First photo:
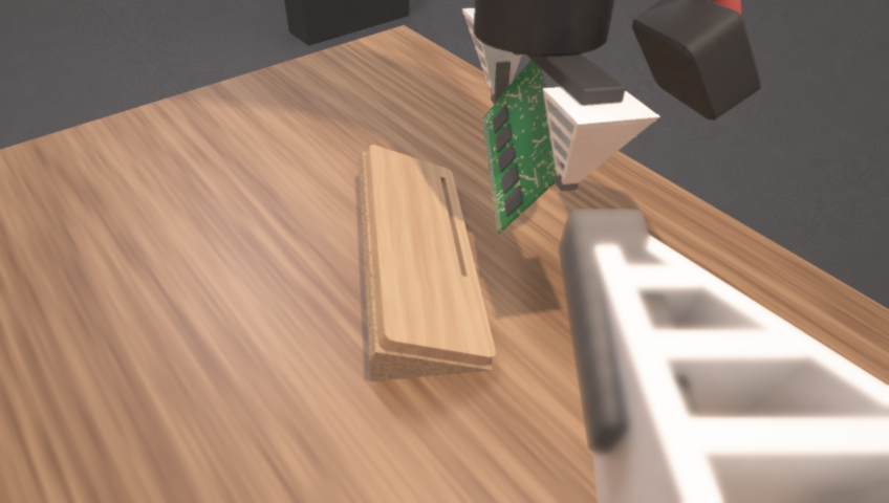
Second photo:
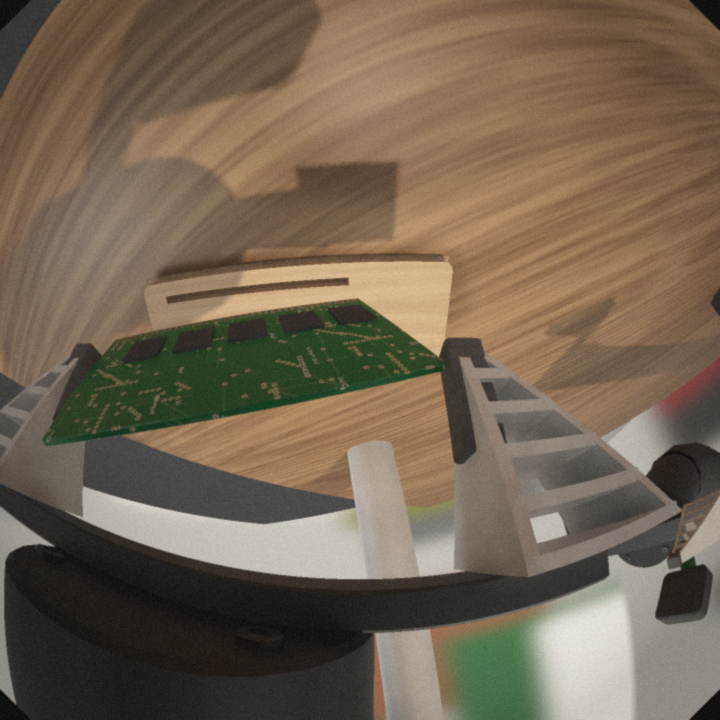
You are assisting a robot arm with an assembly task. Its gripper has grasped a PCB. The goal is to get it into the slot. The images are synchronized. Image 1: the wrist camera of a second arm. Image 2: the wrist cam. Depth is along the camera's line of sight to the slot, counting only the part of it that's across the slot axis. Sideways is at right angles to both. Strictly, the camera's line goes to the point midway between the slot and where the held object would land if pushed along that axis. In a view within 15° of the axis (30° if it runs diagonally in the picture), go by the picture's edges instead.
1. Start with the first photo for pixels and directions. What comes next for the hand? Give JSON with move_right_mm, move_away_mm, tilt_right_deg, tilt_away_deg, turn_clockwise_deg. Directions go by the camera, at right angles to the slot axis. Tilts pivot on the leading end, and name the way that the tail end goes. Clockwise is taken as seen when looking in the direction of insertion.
{"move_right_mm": -1.6, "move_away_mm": -1.0, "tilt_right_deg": -7, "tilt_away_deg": 8, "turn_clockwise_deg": 0}
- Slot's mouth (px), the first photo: (452, 222)
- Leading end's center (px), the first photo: (490, 172)
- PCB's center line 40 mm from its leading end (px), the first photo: (537, 121)
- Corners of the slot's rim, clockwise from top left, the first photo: (440, 176), (445, 178), (467, 276), (461, 275)
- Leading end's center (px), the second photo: (233, 318)
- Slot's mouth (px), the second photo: (252, 288)
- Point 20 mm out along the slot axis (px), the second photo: (244, 303)
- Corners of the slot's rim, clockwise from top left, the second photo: (165, 296), (348, 277), (348, 285), (167, 304)
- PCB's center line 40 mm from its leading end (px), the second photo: (231, 383)
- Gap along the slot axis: 39.0 mm
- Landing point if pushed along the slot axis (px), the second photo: (252, 284)
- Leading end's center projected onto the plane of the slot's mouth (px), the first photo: (455, 223)
